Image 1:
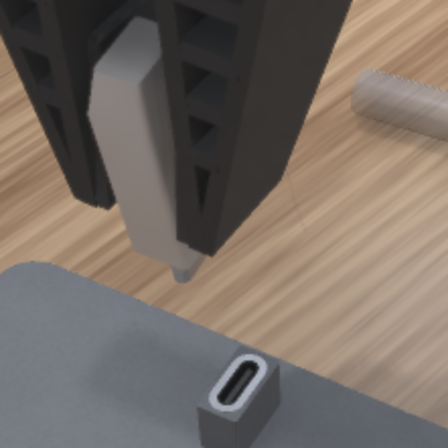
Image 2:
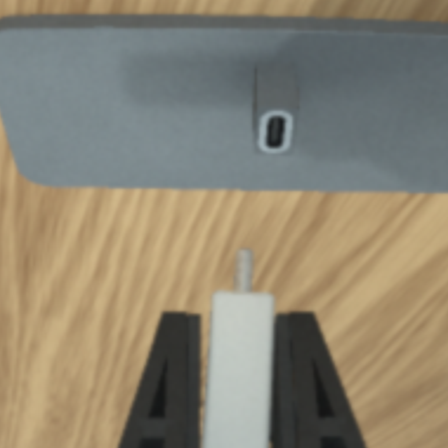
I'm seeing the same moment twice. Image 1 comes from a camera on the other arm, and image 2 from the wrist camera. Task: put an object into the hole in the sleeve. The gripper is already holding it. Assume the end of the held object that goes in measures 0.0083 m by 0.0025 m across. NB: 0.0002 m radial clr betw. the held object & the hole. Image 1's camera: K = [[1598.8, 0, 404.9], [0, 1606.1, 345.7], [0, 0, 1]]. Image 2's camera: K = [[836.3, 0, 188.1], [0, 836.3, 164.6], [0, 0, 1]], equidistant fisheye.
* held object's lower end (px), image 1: [195, 259]
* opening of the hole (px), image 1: [238, 382]
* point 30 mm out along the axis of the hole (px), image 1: [227, 231]
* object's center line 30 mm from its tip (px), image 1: [150, 98]
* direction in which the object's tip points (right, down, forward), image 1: [0.06, 0.56, 0.83]
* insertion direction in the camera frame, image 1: [-0.03, 0.64, 0.76]
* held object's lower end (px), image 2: [244, 258]
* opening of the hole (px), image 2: [275, 132]
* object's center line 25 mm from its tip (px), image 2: [234, 433]
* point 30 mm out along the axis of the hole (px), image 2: [280, 306]
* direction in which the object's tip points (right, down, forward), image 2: [0.07, -0.89, 0.46]
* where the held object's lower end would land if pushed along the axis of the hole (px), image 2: [243, 132]
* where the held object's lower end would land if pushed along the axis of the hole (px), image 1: [206, 370]
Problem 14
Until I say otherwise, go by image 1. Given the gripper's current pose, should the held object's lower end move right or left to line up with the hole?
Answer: right
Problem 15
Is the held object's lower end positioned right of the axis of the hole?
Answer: no
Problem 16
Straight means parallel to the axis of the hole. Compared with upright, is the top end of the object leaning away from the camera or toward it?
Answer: toward
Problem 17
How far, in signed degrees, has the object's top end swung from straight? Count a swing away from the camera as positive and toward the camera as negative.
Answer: -5°
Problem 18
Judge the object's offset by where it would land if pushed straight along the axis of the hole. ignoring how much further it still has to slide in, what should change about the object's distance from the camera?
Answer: make it closer
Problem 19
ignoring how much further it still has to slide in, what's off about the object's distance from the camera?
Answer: it's too far
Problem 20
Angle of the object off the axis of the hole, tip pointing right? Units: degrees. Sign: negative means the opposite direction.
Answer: 6
